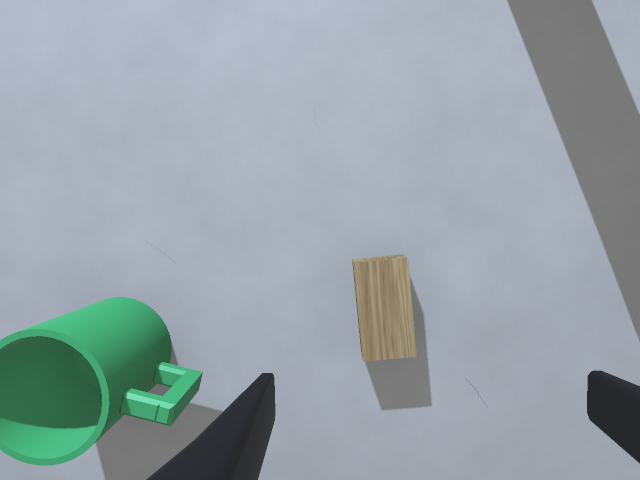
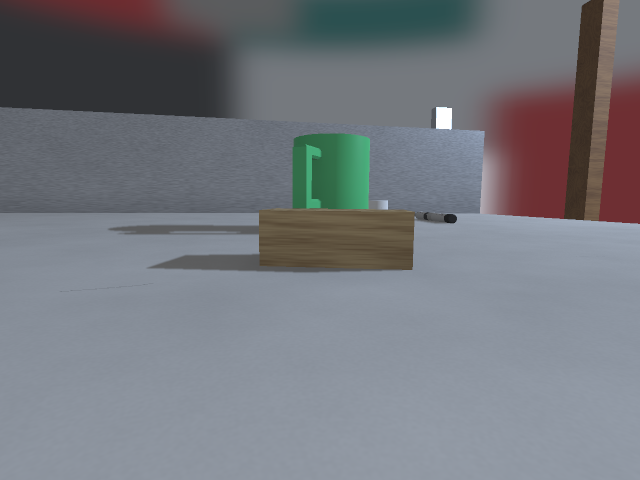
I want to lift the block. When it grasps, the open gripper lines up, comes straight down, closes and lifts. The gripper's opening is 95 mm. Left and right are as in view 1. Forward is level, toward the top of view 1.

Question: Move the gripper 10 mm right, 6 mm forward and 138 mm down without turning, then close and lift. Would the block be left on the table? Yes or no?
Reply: No

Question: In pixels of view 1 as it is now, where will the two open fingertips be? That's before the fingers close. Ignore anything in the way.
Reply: [322, 294] and [475, 292]

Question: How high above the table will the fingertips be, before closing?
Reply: 12 mm
